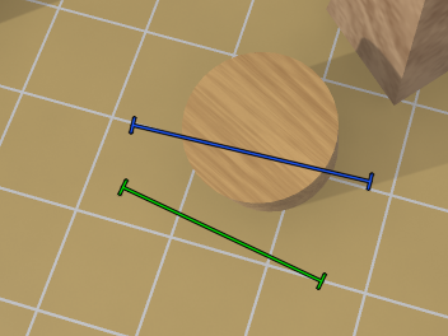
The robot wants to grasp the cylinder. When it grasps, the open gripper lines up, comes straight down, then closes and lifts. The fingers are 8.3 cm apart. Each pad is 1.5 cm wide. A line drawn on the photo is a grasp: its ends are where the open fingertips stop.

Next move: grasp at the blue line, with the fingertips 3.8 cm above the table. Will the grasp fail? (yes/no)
yes
